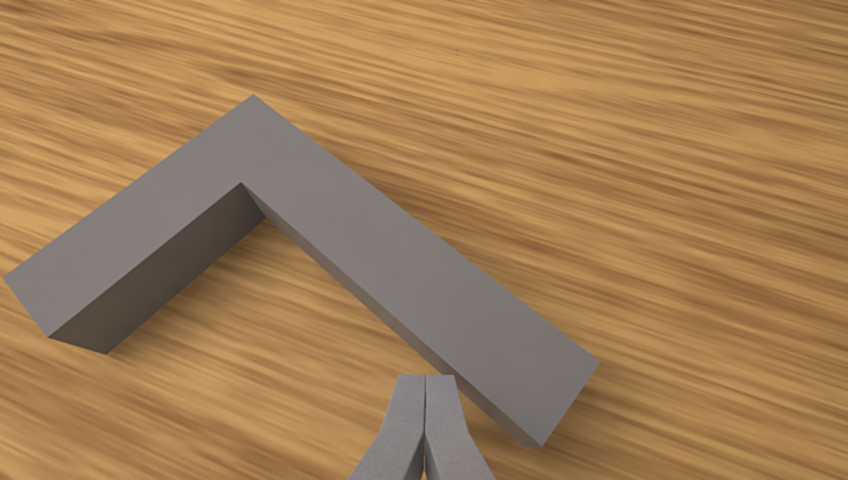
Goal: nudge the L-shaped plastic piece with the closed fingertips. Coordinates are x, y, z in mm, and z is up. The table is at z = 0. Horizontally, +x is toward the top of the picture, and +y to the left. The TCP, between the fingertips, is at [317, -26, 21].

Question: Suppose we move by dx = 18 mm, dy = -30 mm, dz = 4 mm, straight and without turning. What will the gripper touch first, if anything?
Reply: The L-shaped plastic piece

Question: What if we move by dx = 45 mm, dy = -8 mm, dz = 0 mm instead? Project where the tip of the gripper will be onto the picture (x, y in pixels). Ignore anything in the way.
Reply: [451, 240]

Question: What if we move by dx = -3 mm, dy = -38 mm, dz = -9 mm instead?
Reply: [561, 406]

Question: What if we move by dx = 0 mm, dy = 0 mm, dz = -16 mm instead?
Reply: [426, 398]

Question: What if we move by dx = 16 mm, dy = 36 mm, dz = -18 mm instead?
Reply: [314, 345]
